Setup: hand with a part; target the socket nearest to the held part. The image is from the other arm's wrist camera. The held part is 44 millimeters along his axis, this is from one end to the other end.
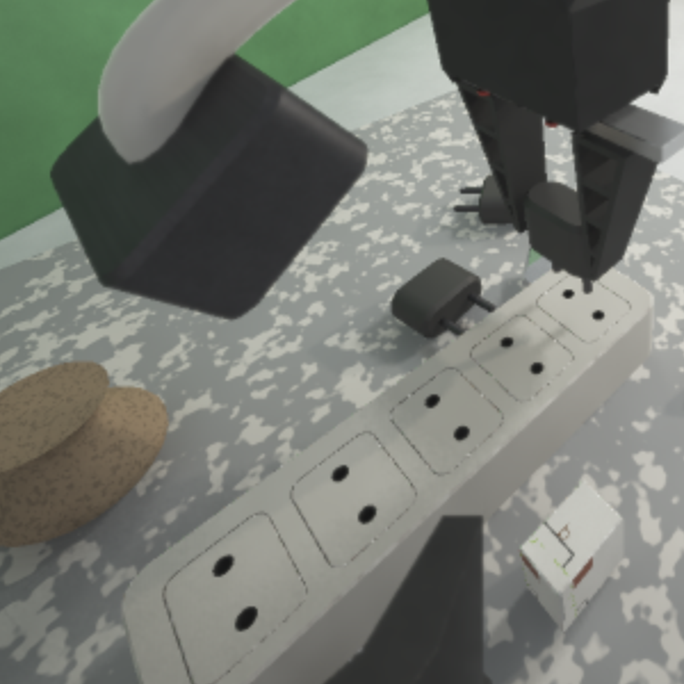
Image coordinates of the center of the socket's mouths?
(583, 304)
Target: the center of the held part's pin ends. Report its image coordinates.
(572, 280)
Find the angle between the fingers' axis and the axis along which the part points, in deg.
0
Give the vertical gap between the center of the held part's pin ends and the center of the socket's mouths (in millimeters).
12.4
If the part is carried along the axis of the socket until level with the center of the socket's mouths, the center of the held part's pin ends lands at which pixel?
(573, 300)
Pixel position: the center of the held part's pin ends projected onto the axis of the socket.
(581, 284)
